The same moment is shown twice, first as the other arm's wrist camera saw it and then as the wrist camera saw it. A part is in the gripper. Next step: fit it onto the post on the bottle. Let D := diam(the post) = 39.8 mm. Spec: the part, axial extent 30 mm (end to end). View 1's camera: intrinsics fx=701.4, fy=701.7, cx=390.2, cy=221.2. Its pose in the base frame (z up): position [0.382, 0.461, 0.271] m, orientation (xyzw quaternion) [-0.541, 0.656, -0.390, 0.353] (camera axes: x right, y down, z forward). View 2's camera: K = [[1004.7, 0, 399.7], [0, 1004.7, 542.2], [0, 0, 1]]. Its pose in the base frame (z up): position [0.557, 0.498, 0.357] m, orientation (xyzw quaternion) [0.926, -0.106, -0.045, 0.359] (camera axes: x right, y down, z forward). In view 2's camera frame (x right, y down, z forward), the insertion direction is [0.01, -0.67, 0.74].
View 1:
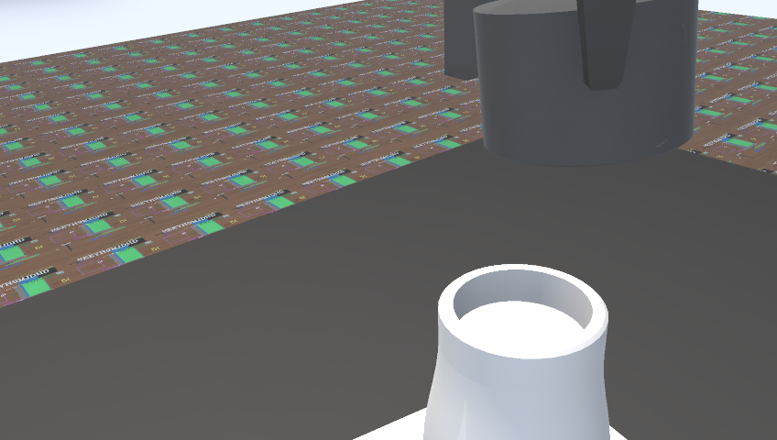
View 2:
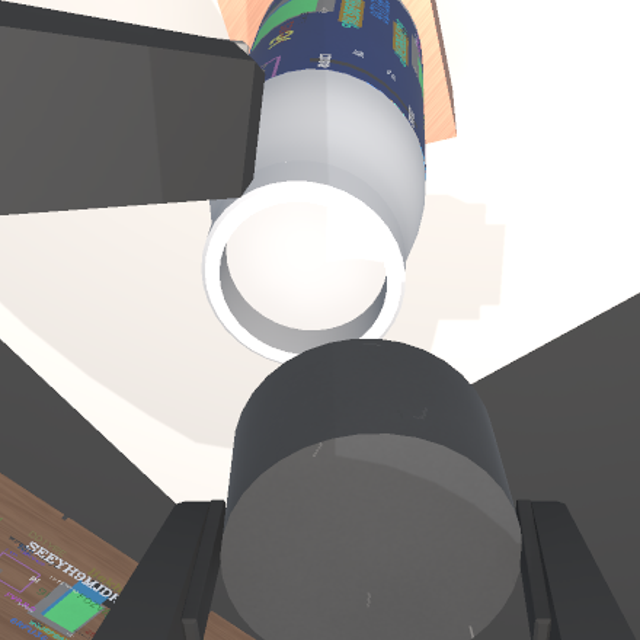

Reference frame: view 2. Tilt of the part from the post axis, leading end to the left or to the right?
Left

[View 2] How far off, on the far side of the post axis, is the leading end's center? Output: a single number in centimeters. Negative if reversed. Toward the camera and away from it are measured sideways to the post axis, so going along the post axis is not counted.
1.2

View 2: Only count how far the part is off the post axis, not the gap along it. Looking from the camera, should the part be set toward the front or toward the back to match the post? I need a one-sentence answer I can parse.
It should be set toward the front.

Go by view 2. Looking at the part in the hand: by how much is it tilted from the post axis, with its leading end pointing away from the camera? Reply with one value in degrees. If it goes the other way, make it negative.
6

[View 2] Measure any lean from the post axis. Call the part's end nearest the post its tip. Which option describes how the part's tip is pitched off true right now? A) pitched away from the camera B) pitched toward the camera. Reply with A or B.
A
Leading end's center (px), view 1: (584, 134)
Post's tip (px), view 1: (521, 304)
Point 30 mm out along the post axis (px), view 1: (527, 188)
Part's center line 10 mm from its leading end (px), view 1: (583, 91)
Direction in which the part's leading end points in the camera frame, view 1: [0.13, 0.92, 0.37]
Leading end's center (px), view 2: (364, 457)
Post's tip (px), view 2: (303, 282)
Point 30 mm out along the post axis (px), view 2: (289, 366)
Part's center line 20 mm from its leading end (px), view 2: (369, 523)
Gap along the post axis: 3.8 cm
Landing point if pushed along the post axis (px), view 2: (370, 344)
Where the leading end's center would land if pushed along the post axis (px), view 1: (572, 276)

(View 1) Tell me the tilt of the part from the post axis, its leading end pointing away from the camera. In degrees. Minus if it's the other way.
-3

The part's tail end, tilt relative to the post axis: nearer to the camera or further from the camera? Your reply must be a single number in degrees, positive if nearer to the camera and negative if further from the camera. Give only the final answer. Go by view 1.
-3
